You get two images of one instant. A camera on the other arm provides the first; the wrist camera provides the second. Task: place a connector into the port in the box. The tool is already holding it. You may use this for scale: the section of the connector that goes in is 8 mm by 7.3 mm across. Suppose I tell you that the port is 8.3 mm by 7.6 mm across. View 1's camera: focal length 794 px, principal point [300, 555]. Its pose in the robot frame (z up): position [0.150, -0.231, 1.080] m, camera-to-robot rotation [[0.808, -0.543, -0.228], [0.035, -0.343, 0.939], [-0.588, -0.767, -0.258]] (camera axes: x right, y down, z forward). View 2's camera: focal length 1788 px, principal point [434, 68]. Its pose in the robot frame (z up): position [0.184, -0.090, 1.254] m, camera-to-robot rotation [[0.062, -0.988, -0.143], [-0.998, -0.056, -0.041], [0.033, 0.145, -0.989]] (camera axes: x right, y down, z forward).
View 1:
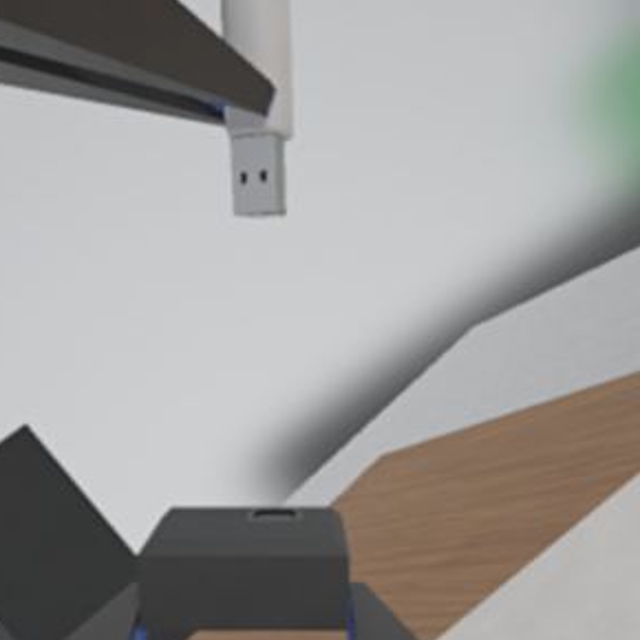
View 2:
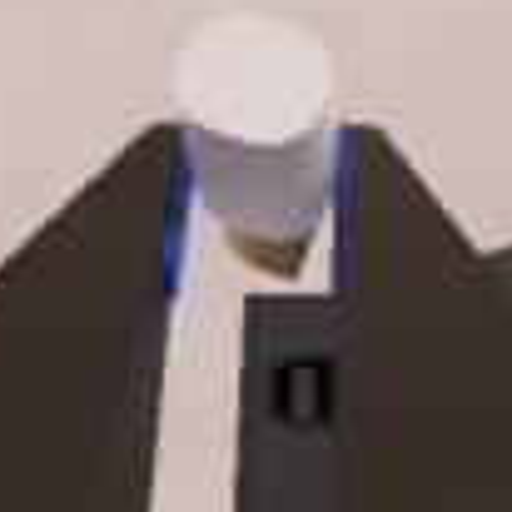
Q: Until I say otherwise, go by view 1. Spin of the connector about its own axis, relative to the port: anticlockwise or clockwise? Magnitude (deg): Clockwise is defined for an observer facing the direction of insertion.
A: 20.0° clockwise
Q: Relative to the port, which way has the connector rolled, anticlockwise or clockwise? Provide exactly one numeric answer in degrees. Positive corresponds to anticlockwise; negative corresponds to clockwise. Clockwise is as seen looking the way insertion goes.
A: -20.0
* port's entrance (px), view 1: [275, 513]
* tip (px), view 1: [263, 216]
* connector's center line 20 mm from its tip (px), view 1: [258, 84]
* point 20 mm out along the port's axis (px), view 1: [274, 408]
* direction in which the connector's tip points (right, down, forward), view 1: [0.02, 0.95, 0.31]
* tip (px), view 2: [274, 232]
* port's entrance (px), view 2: [302, 390]
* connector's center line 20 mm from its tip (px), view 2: [262, 143]
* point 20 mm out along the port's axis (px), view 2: [294, 334]
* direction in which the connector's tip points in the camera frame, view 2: [-0.03, 0.44, 0.90]
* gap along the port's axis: 52.7 mm
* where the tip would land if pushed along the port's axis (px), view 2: [301, 403]
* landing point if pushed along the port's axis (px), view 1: [267, 513]
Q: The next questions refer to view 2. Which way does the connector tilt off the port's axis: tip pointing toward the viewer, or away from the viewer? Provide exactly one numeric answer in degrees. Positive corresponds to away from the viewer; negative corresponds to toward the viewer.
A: +1.4
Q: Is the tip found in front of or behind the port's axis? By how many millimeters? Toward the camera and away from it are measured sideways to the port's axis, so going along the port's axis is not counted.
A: 1.5 mm in front
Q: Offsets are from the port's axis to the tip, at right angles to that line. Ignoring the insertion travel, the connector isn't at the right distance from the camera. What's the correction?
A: Move it farther from the camera.
